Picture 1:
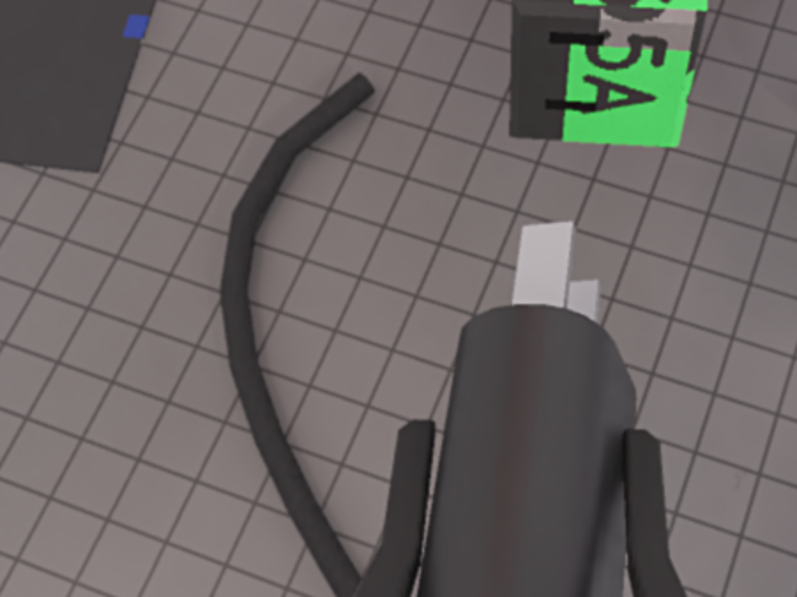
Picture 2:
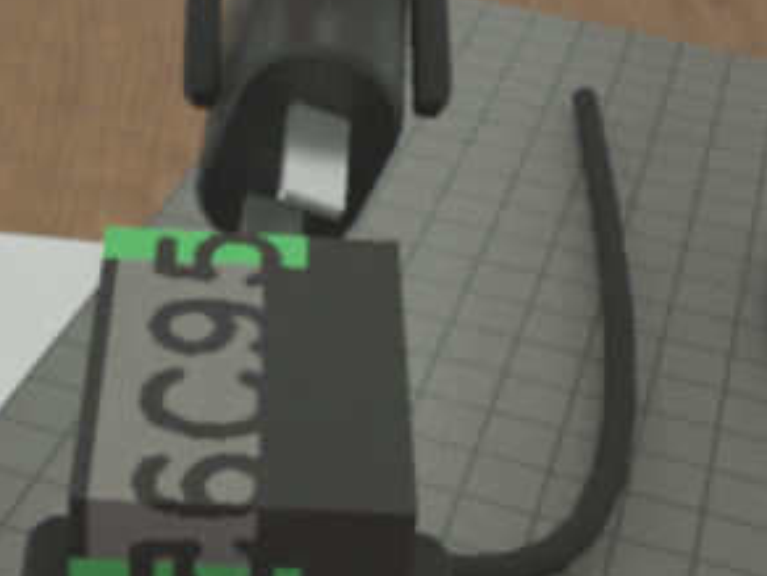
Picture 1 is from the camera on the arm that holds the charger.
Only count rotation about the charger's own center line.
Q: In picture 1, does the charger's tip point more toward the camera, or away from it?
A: away
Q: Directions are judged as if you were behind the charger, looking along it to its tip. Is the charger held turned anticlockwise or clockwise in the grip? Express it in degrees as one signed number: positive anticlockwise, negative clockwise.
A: 18
